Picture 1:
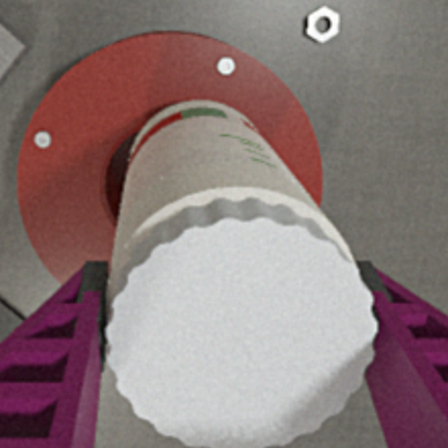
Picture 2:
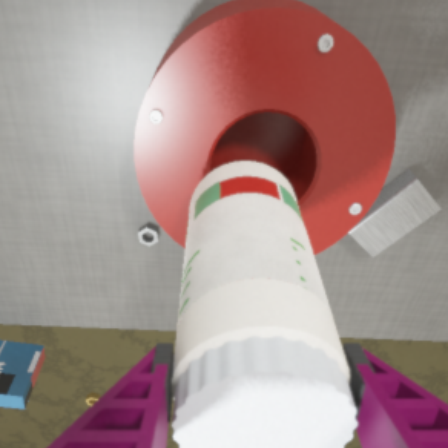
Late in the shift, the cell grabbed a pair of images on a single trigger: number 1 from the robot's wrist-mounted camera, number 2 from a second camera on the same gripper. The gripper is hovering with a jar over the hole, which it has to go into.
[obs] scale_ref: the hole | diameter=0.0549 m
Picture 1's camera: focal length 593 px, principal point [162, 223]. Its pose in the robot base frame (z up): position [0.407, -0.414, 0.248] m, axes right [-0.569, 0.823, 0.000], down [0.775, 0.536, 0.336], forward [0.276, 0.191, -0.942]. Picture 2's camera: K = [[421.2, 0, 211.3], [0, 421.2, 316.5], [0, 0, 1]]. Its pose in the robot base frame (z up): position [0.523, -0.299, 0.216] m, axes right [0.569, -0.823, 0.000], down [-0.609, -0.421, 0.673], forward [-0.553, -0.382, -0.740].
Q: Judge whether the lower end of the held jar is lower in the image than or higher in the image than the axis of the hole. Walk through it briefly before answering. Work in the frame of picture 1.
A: Leading end at [197, 168], hole at [168, 188]
Gap along the axis ≈ 19.2 mm
Pushed straight in, it lands at [195, 157]
Its miss has a component of 30.7 px up in the image
Scale that way ≈ 2.3 px/mm
Offset = 30.7 / 2.3 = 13.3 mm
So: Higher
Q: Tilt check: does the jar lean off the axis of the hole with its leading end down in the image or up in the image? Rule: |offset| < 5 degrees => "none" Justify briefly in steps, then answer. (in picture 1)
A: Leading end at [197, 168]
50 mm back along its center line: [208, 210]
If it were straight, that would be at [206, 209]
The difference has a component of 1.7 px down in the image
At about 3.08 px/mm, that's 1.7 / 3.08 = 0.6 mm
Its back end leans asin(0.6 / 50) = 1° that way, so its leading end points up in the image
So: none
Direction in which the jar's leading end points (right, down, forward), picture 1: [-0.01, -0.35, 0.94]
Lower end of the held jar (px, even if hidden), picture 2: [242, 212]
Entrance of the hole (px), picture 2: [263, 170]
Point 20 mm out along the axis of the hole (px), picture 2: [267, 187]
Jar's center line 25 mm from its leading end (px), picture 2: [245, 238]
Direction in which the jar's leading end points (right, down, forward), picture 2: [0.01, -0.66, 0.75]
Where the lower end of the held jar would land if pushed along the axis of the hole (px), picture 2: [240, 194]
